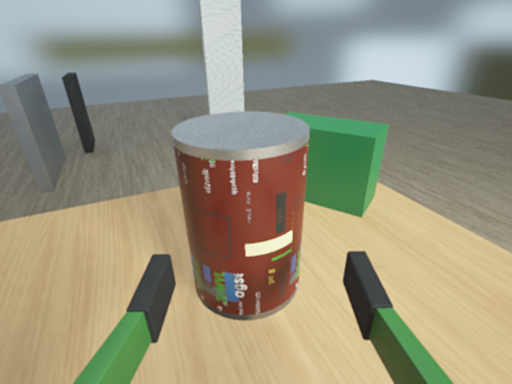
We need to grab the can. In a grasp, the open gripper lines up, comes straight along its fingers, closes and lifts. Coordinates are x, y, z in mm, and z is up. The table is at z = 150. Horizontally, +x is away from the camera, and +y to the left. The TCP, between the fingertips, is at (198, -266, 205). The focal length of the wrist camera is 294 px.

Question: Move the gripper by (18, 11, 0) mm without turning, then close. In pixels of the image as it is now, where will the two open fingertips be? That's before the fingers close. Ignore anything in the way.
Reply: (161, 246) and (313, 243)

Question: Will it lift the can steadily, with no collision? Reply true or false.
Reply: false
